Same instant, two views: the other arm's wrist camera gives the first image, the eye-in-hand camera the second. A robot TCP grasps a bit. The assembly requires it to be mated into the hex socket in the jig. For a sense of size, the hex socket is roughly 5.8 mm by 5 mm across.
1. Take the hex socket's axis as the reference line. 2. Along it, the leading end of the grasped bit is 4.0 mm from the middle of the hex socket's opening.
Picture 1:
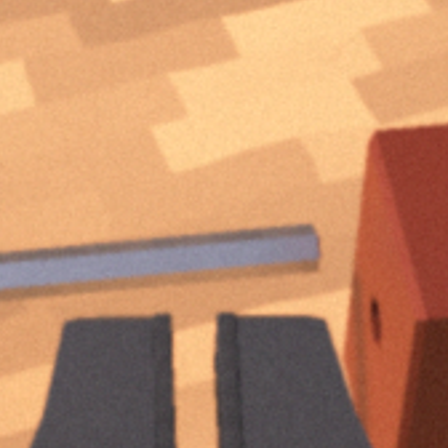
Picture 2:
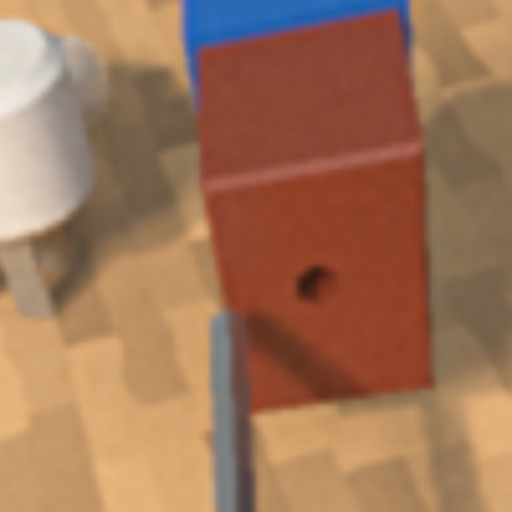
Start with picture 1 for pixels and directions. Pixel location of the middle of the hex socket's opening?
x=375, y=321
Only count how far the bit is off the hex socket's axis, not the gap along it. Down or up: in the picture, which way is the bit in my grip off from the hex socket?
up
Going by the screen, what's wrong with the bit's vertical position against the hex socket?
It's high
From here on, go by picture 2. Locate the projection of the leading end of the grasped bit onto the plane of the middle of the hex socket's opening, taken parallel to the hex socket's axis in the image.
x=226, y=302
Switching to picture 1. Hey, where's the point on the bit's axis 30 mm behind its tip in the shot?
x=33, y=273
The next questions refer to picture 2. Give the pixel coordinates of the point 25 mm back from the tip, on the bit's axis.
x=233, y=471
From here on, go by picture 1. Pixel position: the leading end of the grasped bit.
x=317, y=247
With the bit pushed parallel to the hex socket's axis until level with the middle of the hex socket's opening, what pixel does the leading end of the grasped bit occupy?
x=355, y=243
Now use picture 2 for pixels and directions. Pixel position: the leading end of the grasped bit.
x=227, y=324
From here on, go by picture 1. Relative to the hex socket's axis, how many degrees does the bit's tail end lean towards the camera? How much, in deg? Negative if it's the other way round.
0
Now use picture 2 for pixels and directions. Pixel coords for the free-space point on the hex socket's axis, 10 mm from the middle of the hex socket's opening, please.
x=323, y=339
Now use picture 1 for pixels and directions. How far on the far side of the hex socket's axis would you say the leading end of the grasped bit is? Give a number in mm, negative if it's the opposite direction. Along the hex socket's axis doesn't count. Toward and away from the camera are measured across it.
7.5
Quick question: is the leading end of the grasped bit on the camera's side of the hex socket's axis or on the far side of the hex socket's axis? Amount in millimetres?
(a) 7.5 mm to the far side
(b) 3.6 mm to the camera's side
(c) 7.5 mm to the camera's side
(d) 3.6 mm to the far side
a
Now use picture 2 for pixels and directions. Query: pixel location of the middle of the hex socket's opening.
x=317, y=285
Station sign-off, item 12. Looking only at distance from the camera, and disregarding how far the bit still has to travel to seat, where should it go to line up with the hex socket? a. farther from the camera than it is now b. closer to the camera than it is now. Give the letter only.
b
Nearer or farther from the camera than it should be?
farther
